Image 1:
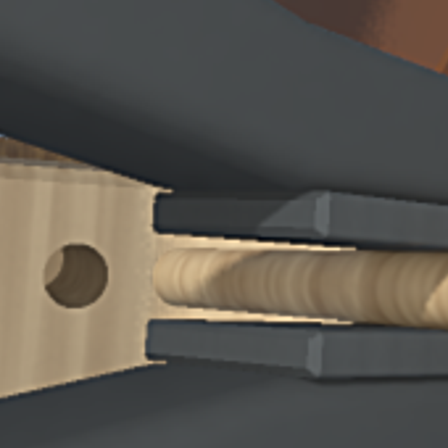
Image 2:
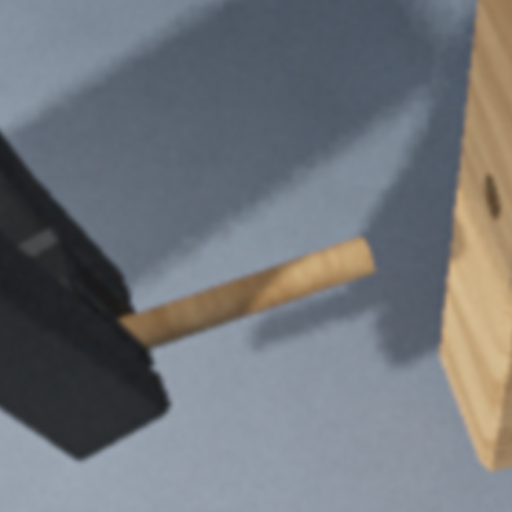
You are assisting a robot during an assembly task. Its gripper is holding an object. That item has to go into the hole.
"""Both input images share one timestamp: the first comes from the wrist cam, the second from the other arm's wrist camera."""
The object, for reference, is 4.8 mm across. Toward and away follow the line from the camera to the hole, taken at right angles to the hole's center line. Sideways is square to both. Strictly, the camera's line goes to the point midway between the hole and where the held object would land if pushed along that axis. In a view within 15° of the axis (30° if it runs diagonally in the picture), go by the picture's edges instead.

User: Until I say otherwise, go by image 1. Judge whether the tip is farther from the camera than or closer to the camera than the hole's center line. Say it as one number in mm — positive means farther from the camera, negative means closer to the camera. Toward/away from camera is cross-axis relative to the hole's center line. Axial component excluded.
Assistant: 3.3
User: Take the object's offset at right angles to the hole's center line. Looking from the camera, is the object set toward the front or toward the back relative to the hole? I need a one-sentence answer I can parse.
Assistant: It is set toward the back.
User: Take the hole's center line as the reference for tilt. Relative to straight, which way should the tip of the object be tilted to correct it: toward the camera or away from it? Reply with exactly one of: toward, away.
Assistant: away
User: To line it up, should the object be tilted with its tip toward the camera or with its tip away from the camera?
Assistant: Tilt it 4° with its tip away from the camera.
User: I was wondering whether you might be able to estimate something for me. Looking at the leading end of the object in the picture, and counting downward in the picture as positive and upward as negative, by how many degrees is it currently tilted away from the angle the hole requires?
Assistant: +7°
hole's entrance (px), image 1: (76, 276)
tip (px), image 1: (179, 277)
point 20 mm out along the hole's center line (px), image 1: (144, 303)
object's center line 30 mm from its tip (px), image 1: (376, 287)
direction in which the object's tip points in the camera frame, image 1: [-0.58, 0.00, 0.82]
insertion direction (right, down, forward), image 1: [-0.48, -0.08, 0.87]
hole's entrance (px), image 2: (492, 197)
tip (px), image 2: (367, 254)
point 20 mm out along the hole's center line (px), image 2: (334, 227)
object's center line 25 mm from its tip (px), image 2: (171, 322)
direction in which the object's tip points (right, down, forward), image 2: [0.93, -0.33, 0.18]
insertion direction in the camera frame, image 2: [0.96, -0.20, 0.21]
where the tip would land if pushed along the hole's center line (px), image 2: (494, 229)
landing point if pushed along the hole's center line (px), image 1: (121, 257)
